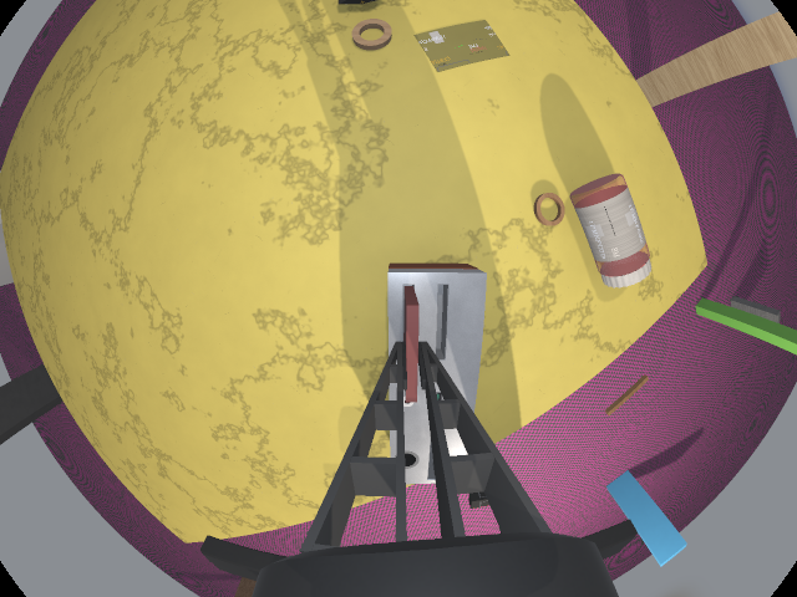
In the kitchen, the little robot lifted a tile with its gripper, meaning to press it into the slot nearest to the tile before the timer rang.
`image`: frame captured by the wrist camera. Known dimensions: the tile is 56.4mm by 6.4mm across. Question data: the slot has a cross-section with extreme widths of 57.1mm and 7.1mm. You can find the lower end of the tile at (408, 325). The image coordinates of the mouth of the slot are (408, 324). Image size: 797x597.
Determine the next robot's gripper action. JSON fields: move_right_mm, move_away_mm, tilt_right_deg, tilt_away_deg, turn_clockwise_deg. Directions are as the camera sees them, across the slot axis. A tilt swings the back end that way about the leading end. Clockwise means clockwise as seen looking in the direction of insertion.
{"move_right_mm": 0.2, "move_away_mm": 0.2, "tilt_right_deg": 0, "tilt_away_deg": 0, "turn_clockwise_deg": 0}
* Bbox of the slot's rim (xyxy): [403, 284, 413, 360]
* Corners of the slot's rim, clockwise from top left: (403, 284), (413, 284), (412, 360), (403, 360)
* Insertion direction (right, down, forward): [0.00, -0.21, 0.98]
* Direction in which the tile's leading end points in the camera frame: [0.00, -0.21, 0.98]
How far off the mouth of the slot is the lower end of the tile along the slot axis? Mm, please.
Unclear from this far: probably 0 to 7 mm. A closer look would help.
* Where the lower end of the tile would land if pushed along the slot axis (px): (408, 323)
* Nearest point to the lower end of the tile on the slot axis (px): (408, 325)
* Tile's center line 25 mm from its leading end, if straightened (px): (409, 337)
